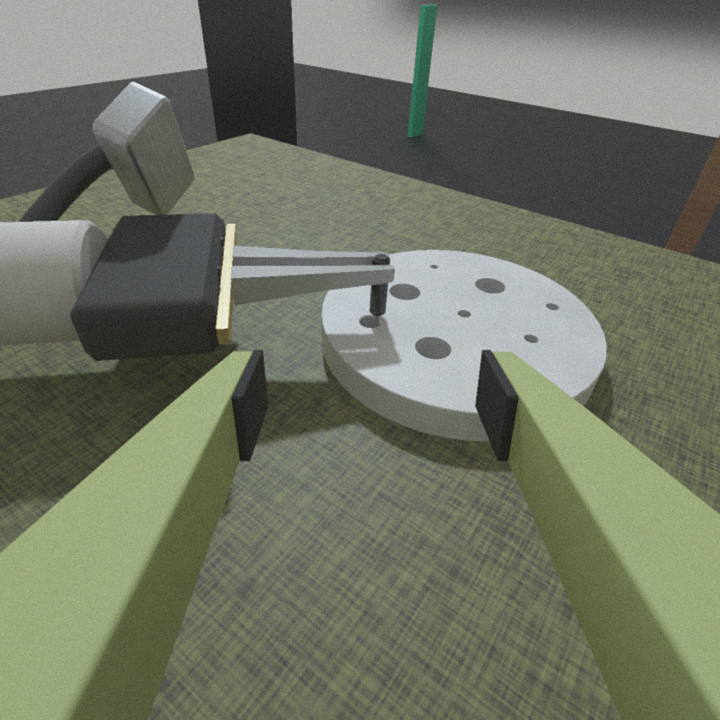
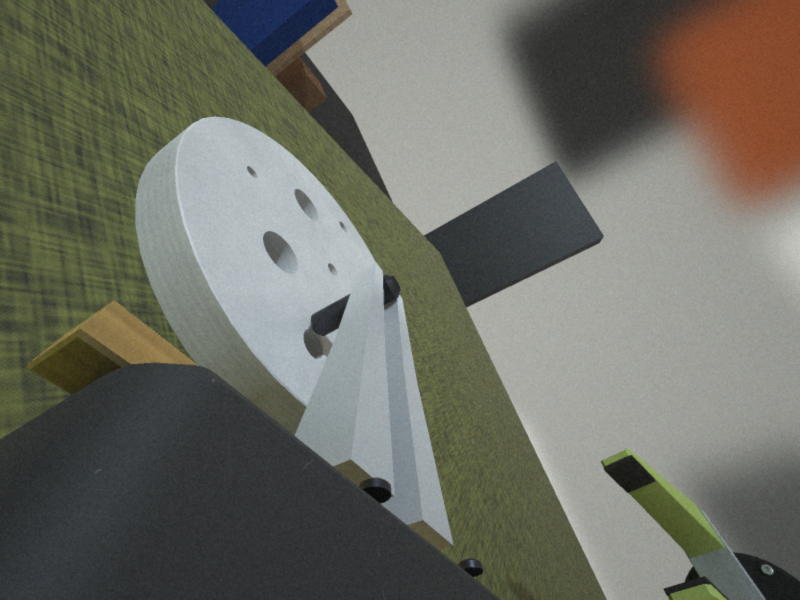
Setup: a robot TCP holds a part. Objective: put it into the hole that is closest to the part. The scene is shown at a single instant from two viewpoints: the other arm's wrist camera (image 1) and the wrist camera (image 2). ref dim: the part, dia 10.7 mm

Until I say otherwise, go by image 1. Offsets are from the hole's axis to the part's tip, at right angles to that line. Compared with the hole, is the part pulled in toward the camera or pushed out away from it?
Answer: Pushed out
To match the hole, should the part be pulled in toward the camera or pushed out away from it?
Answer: Pulled in
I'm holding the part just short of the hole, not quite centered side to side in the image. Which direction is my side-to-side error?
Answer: Rightward.
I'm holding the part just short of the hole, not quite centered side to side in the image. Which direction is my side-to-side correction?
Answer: Leftward.
